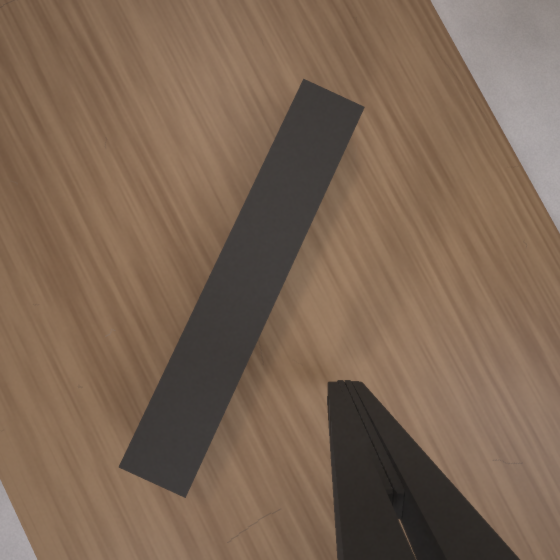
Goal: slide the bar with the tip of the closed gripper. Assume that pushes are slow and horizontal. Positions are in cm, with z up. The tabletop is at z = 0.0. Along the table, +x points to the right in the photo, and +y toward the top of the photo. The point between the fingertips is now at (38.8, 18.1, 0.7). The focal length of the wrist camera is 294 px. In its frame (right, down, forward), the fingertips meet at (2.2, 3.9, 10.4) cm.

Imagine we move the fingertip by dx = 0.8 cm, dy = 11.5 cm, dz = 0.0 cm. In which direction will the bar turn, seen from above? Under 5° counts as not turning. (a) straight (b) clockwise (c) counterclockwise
a
